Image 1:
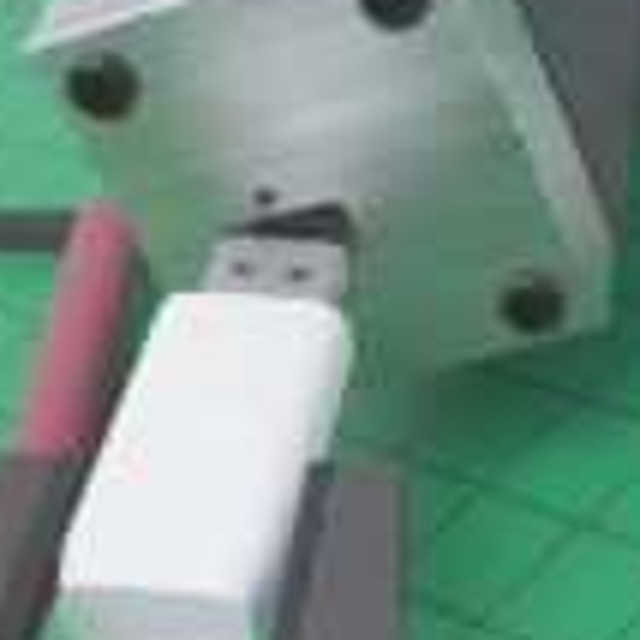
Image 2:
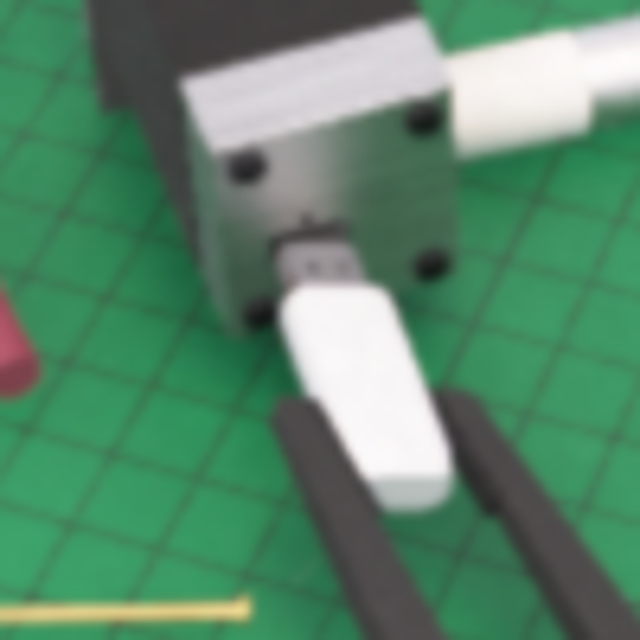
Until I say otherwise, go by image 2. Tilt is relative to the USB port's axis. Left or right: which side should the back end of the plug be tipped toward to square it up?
Right
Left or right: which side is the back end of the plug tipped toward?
Left
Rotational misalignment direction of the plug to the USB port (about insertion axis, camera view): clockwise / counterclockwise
clockwise
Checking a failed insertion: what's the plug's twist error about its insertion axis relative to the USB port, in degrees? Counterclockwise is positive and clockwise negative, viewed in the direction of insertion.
-22°
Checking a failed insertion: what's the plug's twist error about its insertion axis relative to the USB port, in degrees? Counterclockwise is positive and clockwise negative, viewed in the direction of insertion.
-22°
